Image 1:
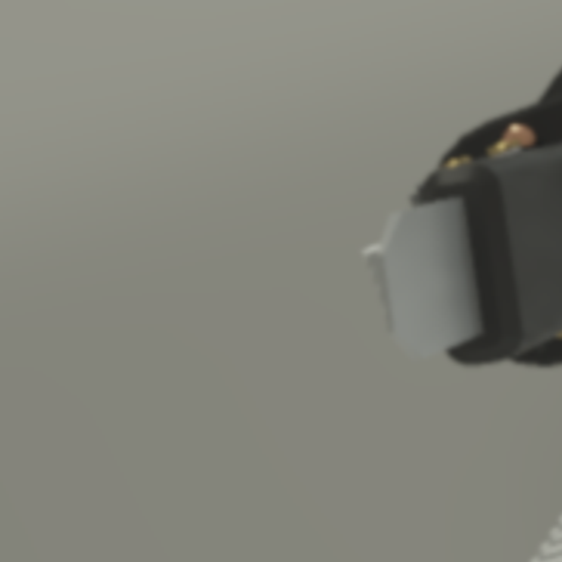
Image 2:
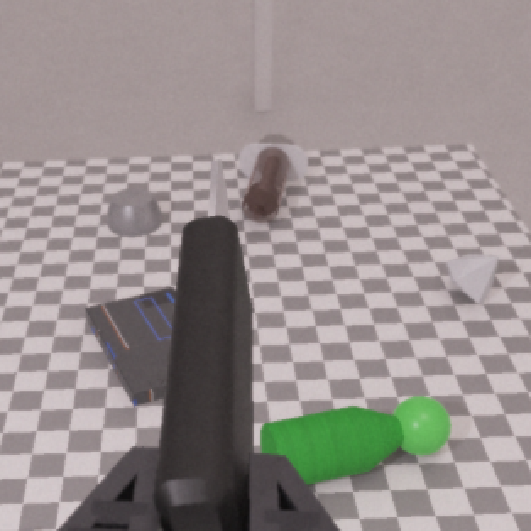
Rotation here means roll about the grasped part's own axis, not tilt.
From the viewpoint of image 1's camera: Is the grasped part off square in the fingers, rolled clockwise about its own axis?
Yes
